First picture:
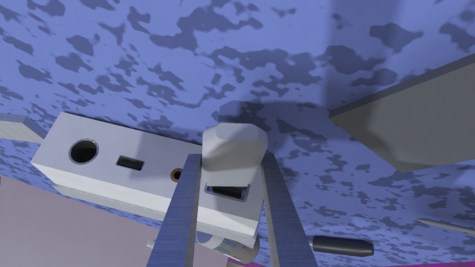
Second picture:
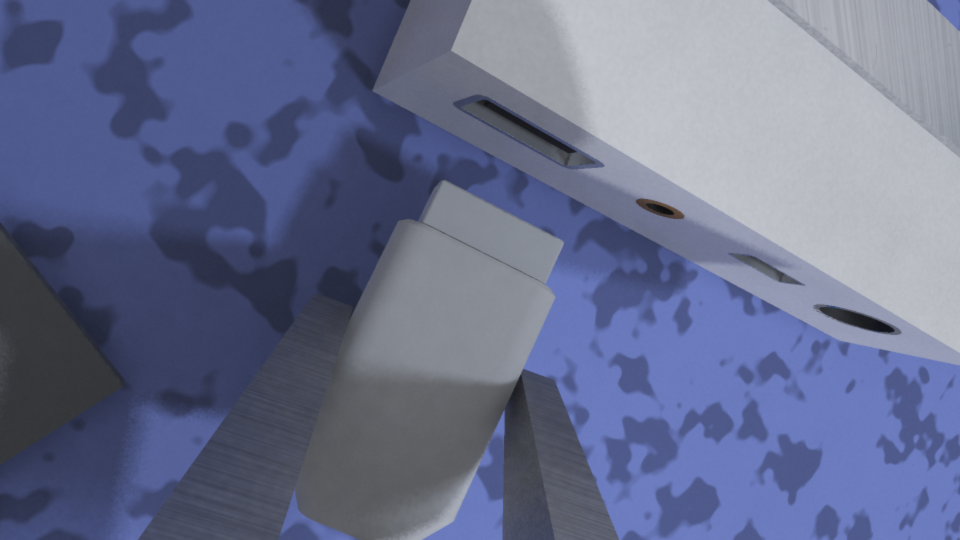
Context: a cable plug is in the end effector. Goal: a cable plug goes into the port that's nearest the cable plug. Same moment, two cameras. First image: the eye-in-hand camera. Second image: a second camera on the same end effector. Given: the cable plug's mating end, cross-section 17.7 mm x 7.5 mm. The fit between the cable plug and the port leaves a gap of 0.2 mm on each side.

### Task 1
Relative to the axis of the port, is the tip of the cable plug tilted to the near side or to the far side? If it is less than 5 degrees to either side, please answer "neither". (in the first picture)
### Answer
neither
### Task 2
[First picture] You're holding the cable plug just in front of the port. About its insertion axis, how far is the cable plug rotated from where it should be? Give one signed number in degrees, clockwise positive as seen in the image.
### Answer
-15°
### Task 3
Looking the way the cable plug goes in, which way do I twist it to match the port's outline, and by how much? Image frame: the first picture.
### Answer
Clockwise, 15°
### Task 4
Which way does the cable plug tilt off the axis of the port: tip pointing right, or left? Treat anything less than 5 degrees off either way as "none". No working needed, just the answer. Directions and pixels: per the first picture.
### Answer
none
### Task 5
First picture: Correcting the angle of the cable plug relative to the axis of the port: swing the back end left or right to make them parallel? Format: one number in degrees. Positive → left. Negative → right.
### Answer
+4
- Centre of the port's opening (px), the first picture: x=227, y=187
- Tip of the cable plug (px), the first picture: x=227, y=178
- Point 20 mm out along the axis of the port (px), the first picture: x=227, y=170
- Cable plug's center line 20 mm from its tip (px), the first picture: x=231, y=160
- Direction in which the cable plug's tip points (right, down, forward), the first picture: [-0.10, 0.47, 0.88]
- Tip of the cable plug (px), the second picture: x=498, y=213
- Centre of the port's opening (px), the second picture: x=529, y=134
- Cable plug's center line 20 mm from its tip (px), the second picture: x=432, y=353
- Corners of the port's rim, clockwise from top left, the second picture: x=459, y=106, x=485, y=98, x=598, y=163, x=566, y=165
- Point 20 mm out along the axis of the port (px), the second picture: x=472, y=275
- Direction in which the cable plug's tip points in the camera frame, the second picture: [0.42, -0.90, 0.11]
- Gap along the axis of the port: 11.3 mm
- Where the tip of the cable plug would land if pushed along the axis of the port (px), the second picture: x=529, y=135
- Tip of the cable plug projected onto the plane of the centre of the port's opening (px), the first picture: x=226, y=187
